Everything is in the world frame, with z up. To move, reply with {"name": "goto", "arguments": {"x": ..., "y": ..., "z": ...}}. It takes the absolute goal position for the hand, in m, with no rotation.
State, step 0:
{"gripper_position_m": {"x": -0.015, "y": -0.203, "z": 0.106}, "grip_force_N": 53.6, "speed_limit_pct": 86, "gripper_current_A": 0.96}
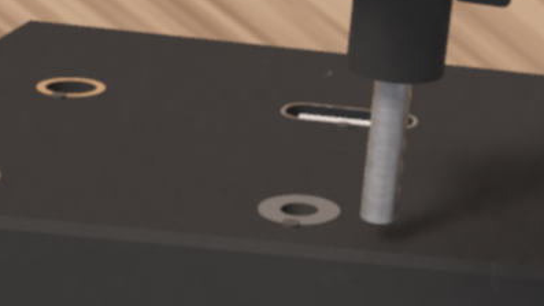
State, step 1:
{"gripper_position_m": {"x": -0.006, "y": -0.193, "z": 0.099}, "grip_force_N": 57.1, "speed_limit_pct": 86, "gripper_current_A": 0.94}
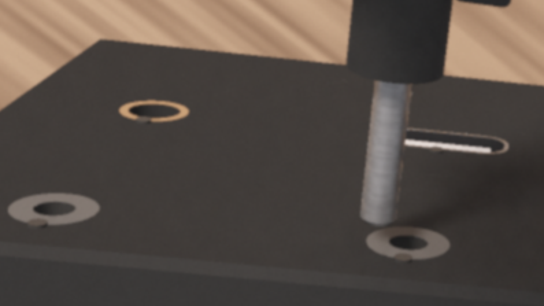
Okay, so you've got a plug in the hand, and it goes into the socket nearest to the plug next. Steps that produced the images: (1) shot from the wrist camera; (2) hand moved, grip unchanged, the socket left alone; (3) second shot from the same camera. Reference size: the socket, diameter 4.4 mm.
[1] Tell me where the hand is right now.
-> {"x": -0.006, "y": -0.193, "z": 0.099}
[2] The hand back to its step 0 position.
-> {"name": "goto", "arguments": {"x": -0.015, "y": -0.203, "z": 0.106}}
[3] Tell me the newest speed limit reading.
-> 86%
